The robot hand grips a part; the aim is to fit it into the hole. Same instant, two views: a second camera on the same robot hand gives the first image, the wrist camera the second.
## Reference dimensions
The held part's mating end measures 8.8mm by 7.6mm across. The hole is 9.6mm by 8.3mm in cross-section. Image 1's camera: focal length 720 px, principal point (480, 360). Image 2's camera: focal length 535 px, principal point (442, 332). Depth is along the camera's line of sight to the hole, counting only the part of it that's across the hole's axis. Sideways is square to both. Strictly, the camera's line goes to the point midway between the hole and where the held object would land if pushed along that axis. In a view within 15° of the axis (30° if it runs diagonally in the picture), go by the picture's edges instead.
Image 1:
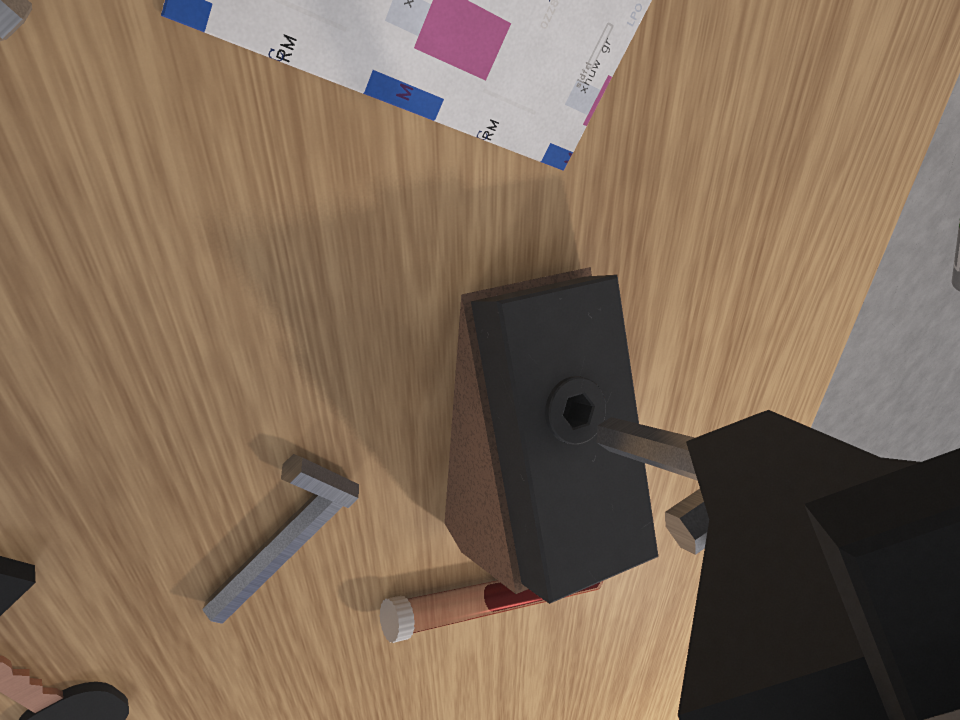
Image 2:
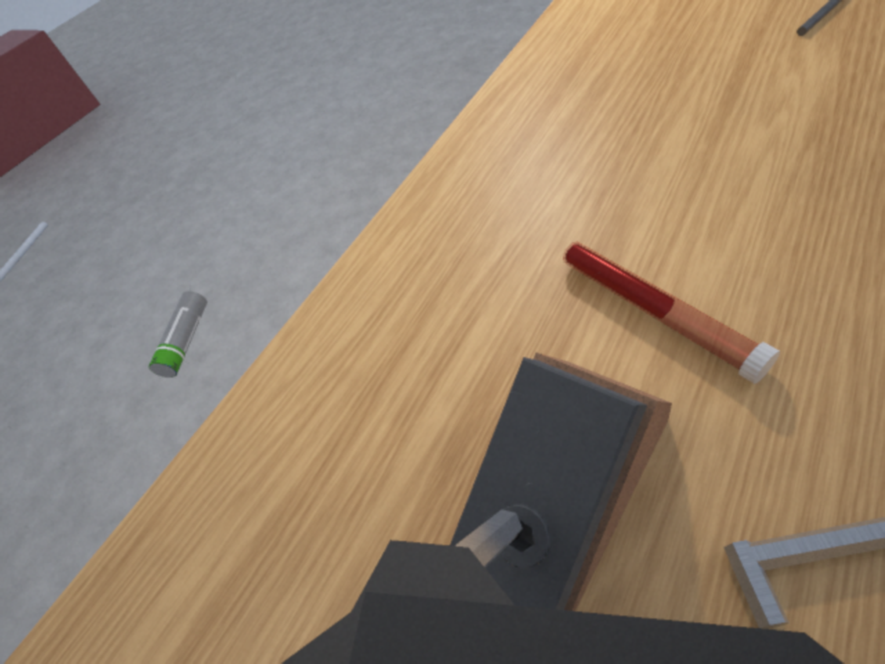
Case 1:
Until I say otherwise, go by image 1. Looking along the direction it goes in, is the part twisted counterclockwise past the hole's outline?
Yes.
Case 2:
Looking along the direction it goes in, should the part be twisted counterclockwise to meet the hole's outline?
No.
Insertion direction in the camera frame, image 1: [-0.43, -0.07, 0.90]
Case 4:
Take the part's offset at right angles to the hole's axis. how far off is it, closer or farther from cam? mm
farther, 4 mm
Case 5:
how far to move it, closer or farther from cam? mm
closer, 4 mm
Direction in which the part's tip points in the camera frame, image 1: [-0.33, -0.05, 0.94]
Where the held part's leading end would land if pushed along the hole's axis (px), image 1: (586, 427)
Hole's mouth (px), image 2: (519, 536)
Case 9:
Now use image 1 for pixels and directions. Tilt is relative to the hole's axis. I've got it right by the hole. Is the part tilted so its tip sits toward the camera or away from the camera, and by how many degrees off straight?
Tip away from the camera, 6°
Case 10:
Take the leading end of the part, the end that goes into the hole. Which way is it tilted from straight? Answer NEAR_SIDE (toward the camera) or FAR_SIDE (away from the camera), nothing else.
FAR_SIDE
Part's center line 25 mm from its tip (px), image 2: (476, 551)
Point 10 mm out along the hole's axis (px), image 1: (600, 416)
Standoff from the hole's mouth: 10 mm
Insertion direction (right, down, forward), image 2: [0.48, 0.13, 0.87]
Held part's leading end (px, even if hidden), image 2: (508, 524)
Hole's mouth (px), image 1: (578, 411)
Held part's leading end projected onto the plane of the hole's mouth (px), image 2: (520, 517)
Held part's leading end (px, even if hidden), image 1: (609, 433)
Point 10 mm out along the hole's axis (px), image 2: (506, 543)
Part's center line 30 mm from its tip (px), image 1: (678, 453)
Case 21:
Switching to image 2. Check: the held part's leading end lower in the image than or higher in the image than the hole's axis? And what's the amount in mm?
Higher, 4 mm
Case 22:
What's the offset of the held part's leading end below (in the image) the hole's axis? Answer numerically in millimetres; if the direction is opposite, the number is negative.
-4
